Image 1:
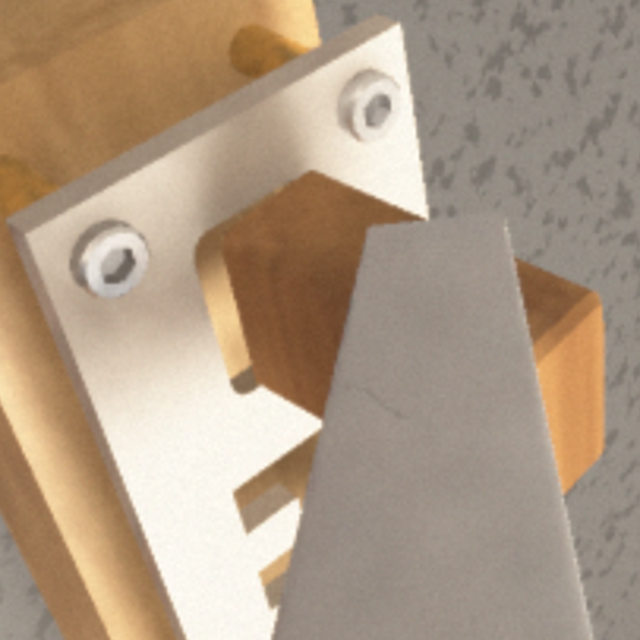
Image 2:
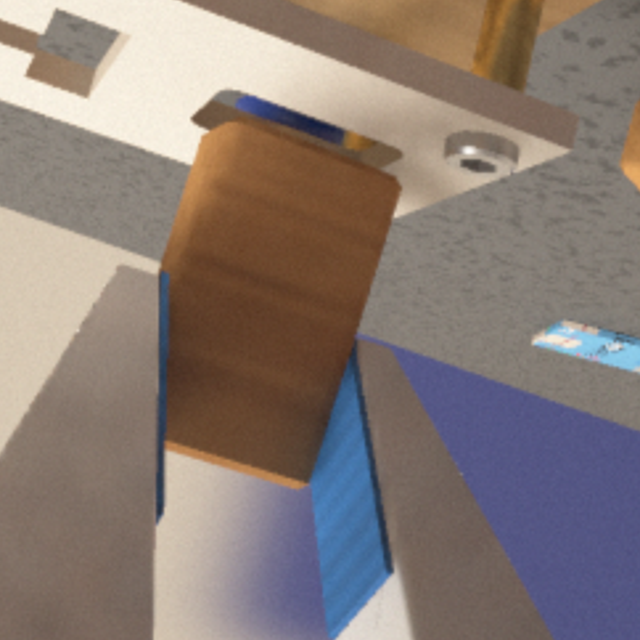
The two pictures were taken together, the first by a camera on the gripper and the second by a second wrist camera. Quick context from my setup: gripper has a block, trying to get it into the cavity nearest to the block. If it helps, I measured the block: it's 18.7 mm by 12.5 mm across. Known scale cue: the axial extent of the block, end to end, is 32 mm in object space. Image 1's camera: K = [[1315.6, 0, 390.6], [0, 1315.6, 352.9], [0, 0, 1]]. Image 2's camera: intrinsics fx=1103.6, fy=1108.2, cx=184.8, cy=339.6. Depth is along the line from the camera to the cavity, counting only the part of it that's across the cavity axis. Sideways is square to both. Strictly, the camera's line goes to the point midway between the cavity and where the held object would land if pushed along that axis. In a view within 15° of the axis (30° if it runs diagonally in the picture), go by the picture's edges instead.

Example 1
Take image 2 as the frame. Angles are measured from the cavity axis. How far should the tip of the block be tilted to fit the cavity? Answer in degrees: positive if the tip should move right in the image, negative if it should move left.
-4°
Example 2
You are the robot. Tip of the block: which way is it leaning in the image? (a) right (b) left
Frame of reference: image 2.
a
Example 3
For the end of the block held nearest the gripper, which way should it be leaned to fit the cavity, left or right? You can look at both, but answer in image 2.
right
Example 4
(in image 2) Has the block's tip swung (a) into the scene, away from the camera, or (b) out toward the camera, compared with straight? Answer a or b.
b
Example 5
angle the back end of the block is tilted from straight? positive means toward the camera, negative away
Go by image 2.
-6°
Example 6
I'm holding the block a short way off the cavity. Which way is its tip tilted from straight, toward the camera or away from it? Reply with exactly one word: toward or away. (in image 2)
toward
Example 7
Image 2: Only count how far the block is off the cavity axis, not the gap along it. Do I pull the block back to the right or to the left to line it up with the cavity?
left
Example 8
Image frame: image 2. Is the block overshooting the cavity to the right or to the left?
right
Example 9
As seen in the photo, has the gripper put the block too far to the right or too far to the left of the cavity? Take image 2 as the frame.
It has put it too far to the right.
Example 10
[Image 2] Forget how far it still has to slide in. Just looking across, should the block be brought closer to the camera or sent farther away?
closer
